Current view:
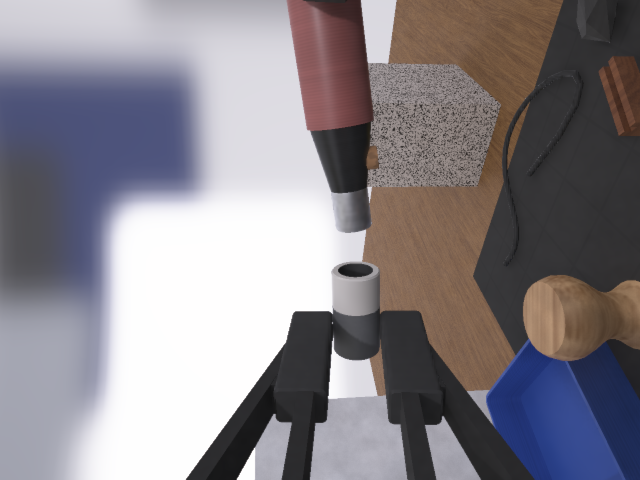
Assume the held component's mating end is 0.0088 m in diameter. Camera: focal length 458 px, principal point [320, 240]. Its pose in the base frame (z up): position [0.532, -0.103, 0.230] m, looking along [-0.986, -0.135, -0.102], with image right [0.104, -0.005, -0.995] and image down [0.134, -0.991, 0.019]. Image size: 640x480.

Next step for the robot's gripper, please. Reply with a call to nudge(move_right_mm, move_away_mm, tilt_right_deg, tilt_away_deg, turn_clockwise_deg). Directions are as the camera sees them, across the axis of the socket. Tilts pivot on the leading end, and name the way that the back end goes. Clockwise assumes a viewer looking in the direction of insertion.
nudge(0.2, 6.5, 6, 0, 0)

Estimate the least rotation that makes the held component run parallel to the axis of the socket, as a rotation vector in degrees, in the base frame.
[-6, 1, -1]

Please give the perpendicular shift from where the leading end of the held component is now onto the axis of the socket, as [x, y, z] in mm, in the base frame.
[-6.2, 1.3, -1.3]

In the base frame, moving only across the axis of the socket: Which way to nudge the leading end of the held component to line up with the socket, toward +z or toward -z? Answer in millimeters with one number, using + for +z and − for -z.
-1.3

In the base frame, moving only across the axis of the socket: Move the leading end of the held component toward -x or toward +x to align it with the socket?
-x
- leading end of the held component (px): [354, 226]
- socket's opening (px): [355, 270]
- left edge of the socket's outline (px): [337, 270]
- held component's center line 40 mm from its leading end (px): [330, 51]
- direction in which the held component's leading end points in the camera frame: [0.15, 0.93, 0.32]
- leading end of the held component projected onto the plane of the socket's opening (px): [354, 280]
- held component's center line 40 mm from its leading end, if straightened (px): [351, 49]
